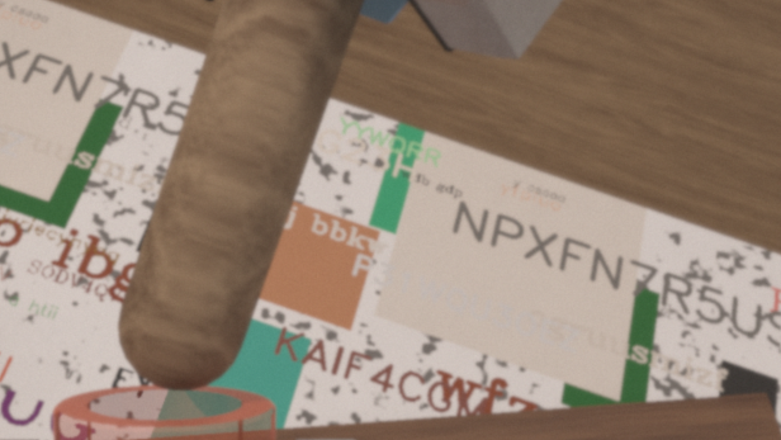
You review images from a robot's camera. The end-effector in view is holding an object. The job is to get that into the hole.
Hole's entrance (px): (165, 403)
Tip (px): (161, 385)
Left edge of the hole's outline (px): (87, 404)
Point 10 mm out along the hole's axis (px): (164, 309)
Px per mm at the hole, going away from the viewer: 1.8
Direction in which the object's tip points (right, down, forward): [-0.33, 0.94, 0.12]
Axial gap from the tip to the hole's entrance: 1.9 mm
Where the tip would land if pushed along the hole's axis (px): (161, 402)
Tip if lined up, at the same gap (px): (165, 386)

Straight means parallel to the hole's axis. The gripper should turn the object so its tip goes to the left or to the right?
So the tip goes to the right.

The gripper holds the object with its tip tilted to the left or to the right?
The tip is tilted to the left.
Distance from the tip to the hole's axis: 0.6 mm
